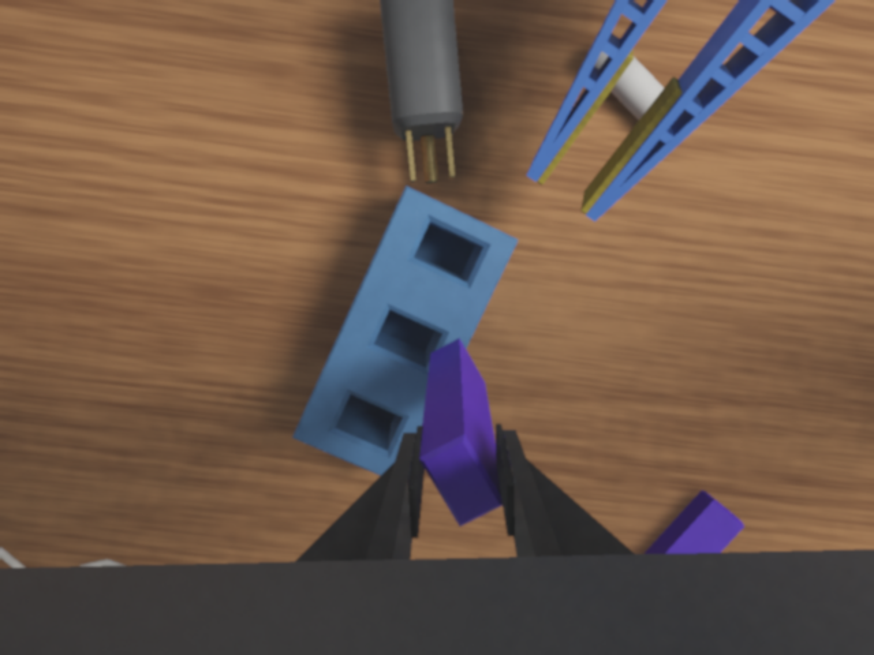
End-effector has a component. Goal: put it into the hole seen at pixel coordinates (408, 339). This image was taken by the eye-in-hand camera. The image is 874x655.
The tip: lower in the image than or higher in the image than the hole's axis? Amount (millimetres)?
lower, 7.6 mm

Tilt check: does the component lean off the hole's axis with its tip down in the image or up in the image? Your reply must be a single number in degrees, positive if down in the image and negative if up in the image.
-4

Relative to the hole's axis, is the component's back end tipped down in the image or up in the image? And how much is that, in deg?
down, 4°

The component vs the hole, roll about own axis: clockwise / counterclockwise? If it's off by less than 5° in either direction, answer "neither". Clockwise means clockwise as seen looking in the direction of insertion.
clockwise

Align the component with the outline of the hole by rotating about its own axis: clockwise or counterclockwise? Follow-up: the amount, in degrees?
counterclockwise, 36°

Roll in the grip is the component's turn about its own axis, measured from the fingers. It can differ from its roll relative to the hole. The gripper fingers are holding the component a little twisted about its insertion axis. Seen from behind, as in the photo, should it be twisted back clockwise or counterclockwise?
Clockwise

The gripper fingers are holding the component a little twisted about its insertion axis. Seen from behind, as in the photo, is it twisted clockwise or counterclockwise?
Counterclockwise

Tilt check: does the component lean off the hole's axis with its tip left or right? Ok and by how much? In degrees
right, 3°

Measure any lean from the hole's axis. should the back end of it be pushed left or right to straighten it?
right

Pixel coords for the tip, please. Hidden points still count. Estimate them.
x=457, y=367

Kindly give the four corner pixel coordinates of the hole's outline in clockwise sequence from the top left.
x=389, y=309, x=442, y=334, x=426, y=369, x=373, y=345

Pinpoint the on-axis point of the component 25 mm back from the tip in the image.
x=458, y=392

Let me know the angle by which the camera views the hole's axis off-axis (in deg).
9°

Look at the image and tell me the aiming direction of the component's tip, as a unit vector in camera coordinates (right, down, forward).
[0.02, -0.22, 0.98]

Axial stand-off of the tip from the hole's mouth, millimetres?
Can't tell exactly when looking along the axis: roughly 0 to 21 mm. A side view would settle it.

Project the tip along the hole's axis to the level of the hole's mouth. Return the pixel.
x=456, y=362

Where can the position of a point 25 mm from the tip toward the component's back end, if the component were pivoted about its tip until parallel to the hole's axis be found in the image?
x=463, y=385
